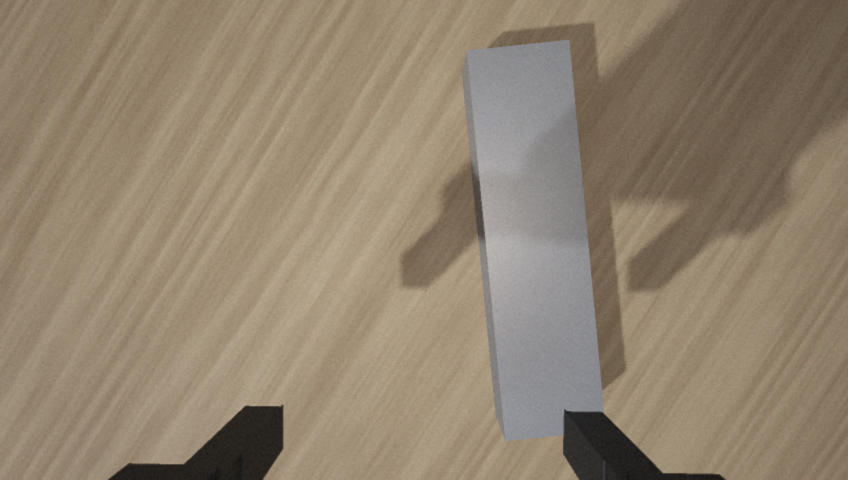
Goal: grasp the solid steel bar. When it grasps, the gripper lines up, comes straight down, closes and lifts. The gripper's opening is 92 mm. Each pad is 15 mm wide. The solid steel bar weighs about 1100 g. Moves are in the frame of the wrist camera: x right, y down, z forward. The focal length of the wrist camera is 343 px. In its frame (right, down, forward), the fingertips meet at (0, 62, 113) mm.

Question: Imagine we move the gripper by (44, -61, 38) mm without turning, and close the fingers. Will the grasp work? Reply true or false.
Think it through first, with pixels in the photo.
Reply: Open fingertips: (419, 240) and (628, 243)
Their height above the table: 10 mm
Way in: clear.
The fingers overlap it by 10 mm from their tips.
Width at the pads: 43 mm
Once gripped, the pads press on it about 5° from head-on.
Weight: about 1100 g
Center of mass: (529, 241), 1 mm horizontally from the middle of where it's gripped
The pads can hold that.
Answer: true

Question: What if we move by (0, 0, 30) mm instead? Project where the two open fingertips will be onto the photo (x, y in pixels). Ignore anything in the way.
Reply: (312, 387) and (533, 391)

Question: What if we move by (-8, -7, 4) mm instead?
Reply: (265, 400) and (535, 405)

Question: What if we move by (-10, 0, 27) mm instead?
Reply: (287, 391) and (512, 394)

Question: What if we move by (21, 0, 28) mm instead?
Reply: (362, 389) and (587, 393)

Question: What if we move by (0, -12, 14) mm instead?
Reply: (298, 372) and (548, 377)
